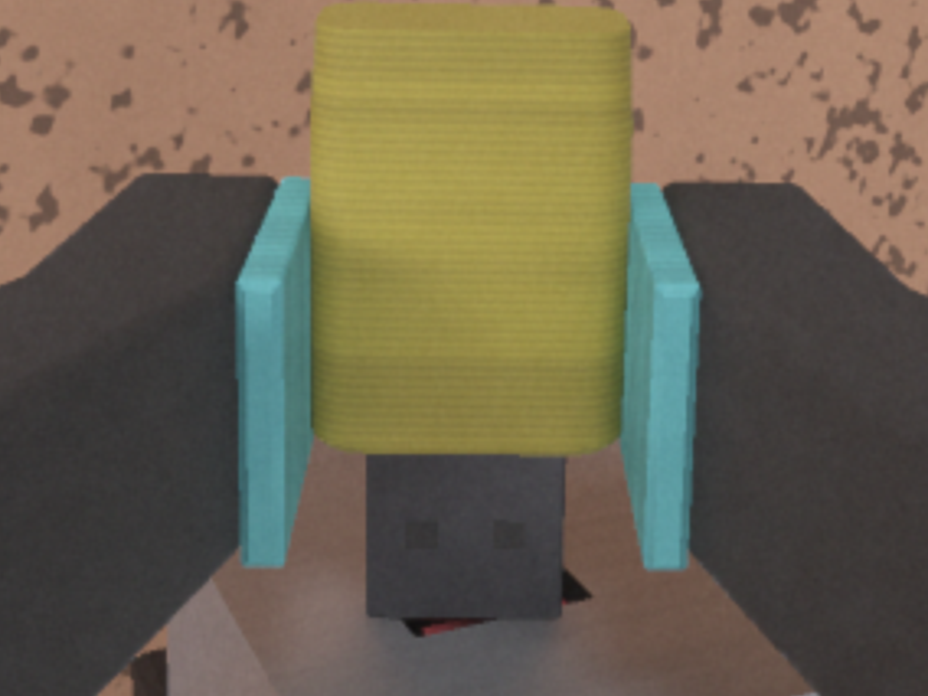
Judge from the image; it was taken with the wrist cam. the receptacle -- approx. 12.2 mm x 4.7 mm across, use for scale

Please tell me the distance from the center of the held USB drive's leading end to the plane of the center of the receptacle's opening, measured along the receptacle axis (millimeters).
0
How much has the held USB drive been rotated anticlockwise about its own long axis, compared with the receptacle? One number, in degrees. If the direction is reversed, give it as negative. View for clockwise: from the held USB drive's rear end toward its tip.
-24
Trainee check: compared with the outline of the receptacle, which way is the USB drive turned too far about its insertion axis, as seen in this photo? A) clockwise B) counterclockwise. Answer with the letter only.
A
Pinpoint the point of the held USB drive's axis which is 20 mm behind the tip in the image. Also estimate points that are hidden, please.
(469, 298)
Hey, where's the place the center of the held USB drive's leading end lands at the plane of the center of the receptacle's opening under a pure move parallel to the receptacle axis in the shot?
(464, 604)
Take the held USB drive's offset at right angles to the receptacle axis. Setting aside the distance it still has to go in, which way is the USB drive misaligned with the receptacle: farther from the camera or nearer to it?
Nearer
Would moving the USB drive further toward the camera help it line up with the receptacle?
No
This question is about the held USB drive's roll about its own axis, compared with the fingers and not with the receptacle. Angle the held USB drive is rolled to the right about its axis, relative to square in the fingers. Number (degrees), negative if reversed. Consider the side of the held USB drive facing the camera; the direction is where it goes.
0
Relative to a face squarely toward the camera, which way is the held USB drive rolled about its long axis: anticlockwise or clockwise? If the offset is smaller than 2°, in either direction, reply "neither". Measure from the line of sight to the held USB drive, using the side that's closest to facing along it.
neither
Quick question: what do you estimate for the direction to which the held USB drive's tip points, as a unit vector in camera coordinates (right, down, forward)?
[-0.02, 0.98, 0.21]
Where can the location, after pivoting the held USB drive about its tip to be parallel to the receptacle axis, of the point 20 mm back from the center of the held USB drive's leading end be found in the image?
(468, 298)
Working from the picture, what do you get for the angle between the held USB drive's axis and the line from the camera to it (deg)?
61
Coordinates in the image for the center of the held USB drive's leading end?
(464, 602)
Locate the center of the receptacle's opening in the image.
(491, 599)
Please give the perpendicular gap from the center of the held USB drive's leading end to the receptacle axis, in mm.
2
